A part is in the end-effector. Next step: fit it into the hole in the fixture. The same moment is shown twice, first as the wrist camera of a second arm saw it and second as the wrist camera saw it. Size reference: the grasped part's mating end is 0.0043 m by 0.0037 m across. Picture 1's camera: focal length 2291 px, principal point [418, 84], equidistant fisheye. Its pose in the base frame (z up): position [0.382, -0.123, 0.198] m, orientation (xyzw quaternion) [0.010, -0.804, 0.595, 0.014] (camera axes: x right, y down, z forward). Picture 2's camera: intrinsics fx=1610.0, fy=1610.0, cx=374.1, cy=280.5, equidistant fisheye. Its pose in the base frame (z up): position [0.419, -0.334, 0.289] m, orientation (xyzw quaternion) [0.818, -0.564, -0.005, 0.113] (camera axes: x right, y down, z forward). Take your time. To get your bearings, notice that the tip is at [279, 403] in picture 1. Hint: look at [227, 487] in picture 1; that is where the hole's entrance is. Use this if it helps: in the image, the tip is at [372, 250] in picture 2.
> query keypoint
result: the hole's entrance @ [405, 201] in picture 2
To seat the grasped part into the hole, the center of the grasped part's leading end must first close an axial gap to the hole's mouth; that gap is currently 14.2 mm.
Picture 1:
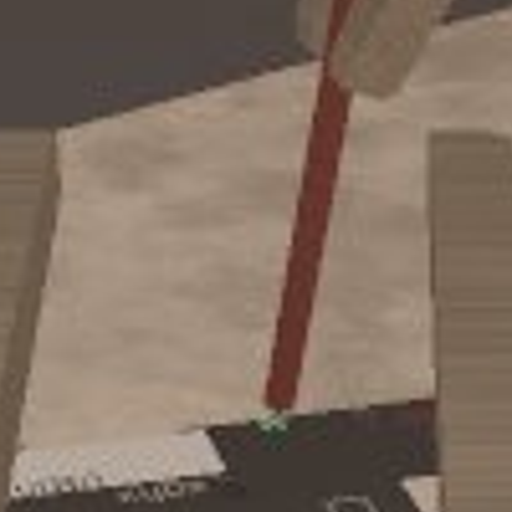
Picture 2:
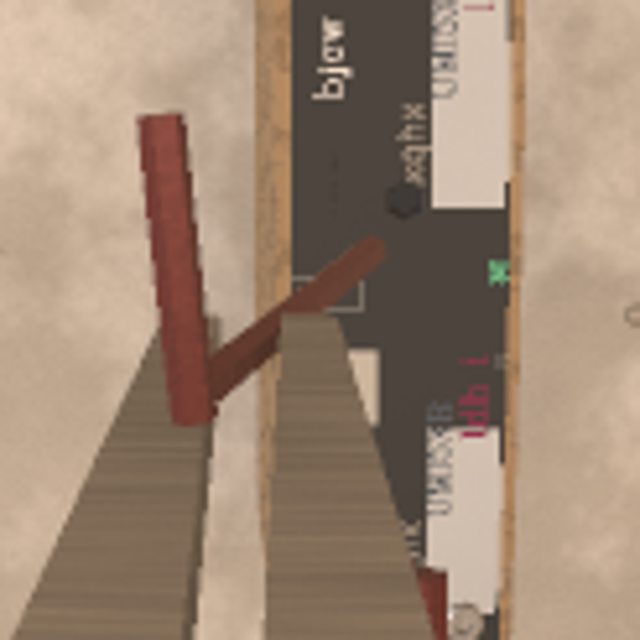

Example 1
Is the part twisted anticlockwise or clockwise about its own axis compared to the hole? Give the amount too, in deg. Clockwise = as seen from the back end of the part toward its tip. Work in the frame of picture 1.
Can't tell exactly from this view: probably between 22.0° clockwise and 18.0° anticlockwise. A closer look or another angle would help.
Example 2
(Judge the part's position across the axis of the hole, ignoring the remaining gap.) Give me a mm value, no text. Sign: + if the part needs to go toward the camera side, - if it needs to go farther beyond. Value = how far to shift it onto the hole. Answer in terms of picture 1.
-3
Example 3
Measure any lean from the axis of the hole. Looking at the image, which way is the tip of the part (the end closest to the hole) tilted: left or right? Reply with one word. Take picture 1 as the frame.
left
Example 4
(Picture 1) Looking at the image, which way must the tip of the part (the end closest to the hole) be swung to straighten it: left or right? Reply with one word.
right
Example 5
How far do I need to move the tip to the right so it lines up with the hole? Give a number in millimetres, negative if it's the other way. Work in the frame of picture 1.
-6
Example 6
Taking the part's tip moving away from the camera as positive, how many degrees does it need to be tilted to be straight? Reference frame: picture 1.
-13.1°
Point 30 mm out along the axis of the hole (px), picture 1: [235, 271]
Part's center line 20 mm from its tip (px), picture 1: [301, 277]
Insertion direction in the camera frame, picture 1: [-0.07, 0.92, 0.38]
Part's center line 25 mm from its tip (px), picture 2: [324, 289]
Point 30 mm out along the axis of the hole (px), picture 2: [415, 236]
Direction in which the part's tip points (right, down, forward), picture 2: [0.22, -0.20, 0.95]
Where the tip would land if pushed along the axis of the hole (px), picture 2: [370, 232]
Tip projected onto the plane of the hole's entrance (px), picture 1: [274, 503]
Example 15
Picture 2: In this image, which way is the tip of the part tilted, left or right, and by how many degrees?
Right, 14.1 degrees
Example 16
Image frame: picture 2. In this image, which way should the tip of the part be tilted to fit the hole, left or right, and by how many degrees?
Left, 14.1 degrees
